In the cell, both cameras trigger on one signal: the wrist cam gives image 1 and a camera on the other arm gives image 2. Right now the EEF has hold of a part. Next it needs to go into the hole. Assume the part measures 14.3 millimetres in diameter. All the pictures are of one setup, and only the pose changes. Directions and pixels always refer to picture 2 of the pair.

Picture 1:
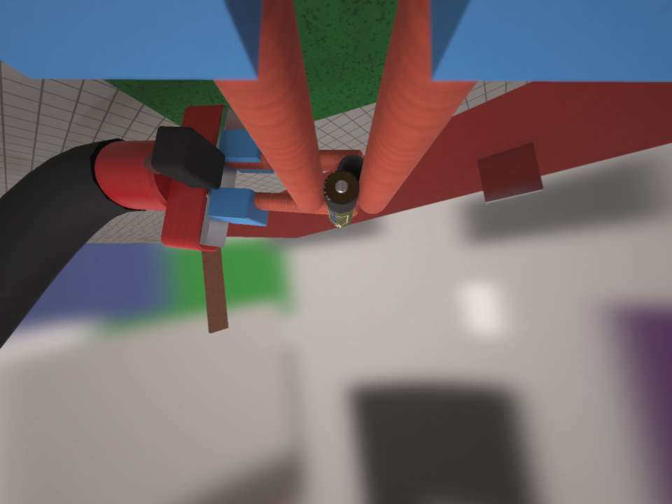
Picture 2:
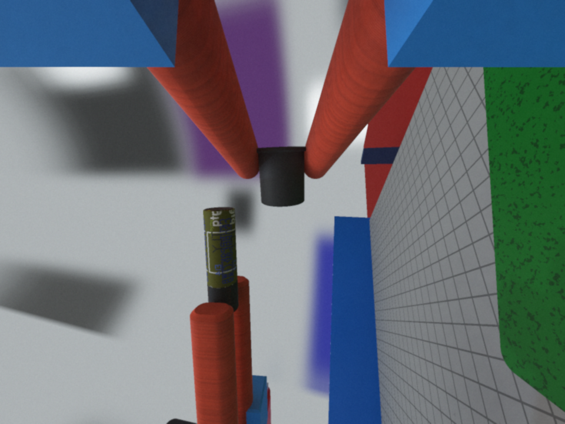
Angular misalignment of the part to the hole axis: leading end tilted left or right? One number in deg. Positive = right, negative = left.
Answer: 2.7

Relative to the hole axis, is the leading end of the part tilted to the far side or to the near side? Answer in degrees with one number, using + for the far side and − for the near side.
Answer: 8.4
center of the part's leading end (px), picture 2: (219, 208)
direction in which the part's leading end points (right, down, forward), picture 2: [-0.01, -0.99, -0.11]

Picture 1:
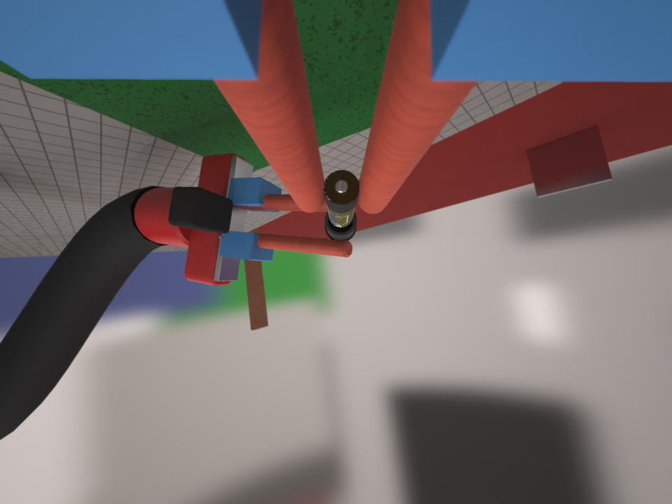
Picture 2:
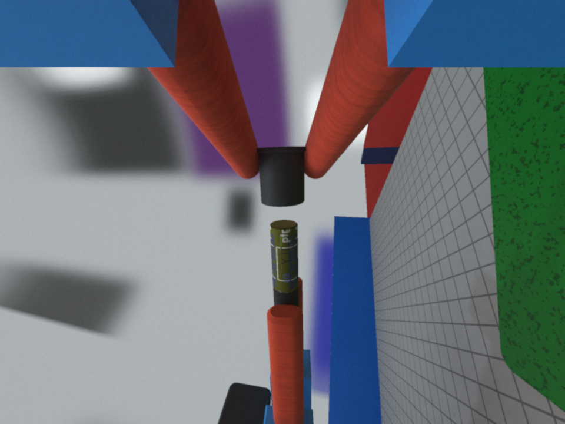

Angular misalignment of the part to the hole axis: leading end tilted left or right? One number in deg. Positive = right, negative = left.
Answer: 0.0

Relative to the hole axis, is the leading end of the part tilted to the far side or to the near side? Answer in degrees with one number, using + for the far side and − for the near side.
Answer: 0.0
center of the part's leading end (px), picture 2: (283, 223)
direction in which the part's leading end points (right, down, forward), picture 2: [-0.04, -0.97, -0.26]

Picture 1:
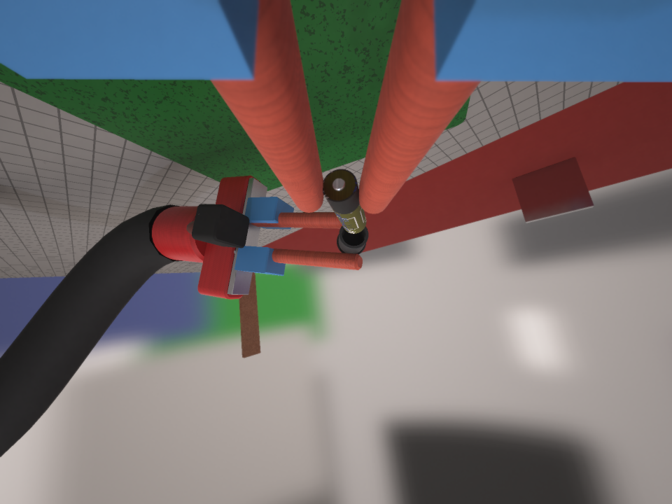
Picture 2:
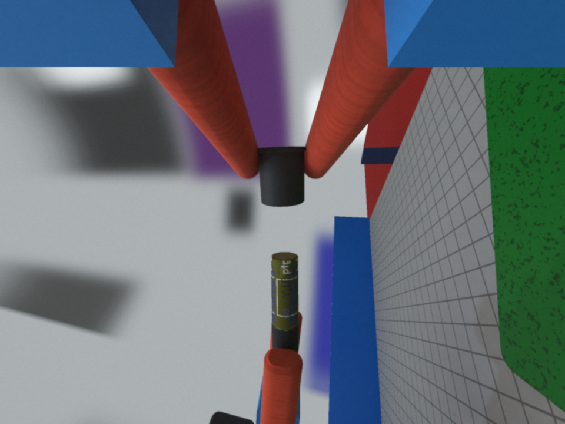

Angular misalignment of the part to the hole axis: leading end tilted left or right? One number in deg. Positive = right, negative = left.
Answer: 1.3

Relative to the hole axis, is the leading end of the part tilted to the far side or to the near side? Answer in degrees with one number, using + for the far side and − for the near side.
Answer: 11.6
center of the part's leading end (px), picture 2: (284, 255)
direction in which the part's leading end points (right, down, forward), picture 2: [-0.01, -1.00, -0.06]

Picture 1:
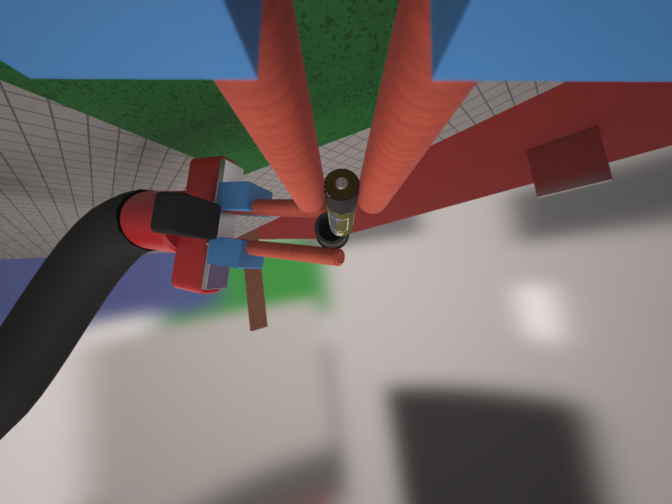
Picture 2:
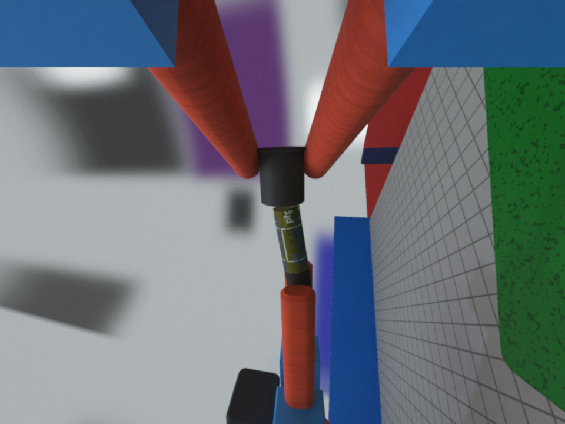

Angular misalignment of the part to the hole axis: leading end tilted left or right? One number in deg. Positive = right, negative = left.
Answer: -7.9

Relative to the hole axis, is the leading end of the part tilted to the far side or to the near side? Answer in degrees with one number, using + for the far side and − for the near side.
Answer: 1.2
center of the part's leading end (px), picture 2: (285, 206)
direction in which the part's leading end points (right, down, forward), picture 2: [-0.17, -0.96, -0.23]
